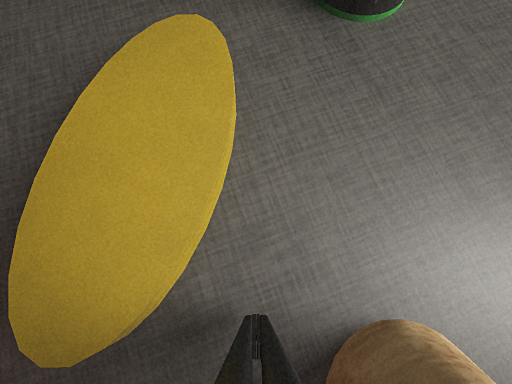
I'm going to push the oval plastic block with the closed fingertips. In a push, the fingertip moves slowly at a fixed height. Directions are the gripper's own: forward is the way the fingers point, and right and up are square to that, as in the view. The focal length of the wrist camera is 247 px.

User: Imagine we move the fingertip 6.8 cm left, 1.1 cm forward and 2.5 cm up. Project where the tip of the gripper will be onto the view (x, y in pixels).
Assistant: (115, 262)

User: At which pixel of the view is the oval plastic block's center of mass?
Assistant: (143, 162)

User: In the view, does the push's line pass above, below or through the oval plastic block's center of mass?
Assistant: Below it

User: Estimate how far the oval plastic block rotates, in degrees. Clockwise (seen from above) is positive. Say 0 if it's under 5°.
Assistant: 16

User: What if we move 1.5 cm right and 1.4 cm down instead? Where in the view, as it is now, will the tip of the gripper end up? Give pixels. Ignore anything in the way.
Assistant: (288, 347)

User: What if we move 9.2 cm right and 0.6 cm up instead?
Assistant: (455, 303)
